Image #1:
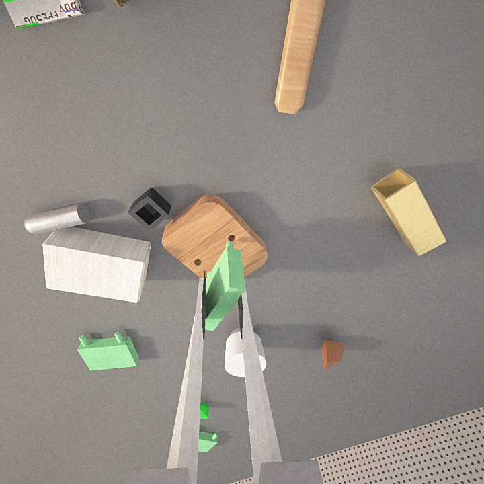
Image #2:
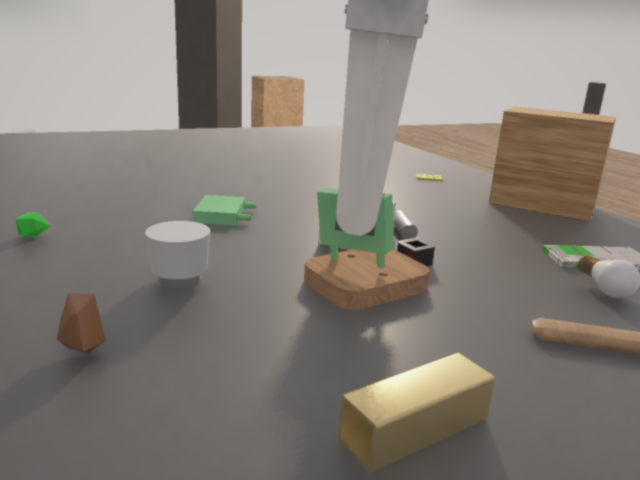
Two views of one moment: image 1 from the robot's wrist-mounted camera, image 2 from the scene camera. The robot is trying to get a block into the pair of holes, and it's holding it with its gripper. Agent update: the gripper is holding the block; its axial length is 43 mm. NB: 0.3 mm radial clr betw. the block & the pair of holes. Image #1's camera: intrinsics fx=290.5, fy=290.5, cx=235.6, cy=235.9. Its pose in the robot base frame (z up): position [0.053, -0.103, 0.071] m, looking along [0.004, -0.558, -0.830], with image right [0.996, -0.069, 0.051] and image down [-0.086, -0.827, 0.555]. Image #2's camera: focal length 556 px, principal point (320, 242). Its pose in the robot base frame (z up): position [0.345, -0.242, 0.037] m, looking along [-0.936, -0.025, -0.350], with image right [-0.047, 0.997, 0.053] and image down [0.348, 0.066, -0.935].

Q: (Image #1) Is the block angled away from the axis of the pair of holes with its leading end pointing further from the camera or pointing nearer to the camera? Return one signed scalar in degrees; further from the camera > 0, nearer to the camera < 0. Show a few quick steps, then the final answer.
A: Leading end at (219, 258)
30 mm back along its center line: (220, 293)
If it were straight, that would be at (219, 289)
The difference has a component of 4.4 px further from the camera
At about 1.19 px/mm, that's 4.4 / 1.19 = 3.7 mm
Its tail end leans asin(3.7 / 30) = 7° that way, so its leading end points nearer to the camera
Answer: -7

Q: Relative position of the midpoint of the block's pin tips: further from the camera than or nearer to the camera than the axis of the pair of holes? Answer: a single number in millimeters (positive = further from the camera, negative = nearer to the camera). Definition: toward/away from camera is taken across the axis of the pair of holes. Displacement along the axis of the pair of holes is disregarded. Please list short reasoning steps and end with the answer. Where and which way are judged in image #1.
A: Image #1: leading end at (219, 258), pair of holes at (214, 250)
Image #2: leading end at (357, 263), pair of holes at (366, 265)
Let g be the gap along the axis, d the offset away from image #1's camera, and s the offset to the right in image #1
s ≈ 3.6 mm
In image #1 it looks 5.5 mm out along the axis: 0.6 g + 0.8 d - 0.01 s = 5.5
In image #2 it looks 0.6 mm out along the axis: 0.92 g + 0.02 d - 0.38 s = 0.6
Solving: g = 2.0 mm, d = 5.4 mm
Answer: 5.4

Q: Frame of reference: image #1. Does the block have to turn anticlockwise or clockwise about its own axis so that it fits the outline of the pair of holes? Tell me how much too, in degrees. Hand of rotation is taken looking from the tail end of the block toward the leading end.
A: 24° clockwise

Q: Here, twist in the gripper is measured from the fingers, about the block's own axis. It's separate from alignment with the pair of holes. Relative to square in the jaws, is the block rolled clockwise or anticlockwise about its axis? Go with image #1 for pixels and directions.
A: clockwise
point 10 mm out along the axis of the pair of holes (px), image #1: (214, 259)
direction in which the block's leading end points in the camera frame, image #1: [-0.06, -0.65, 0.76]
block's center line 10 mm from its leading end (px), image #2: (356, 247)
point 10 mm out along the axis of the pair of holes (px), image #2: (367, 249)
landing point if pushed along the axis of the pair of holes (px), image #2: (357, 266)
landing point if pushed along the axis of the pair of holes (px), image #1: (219, 256)
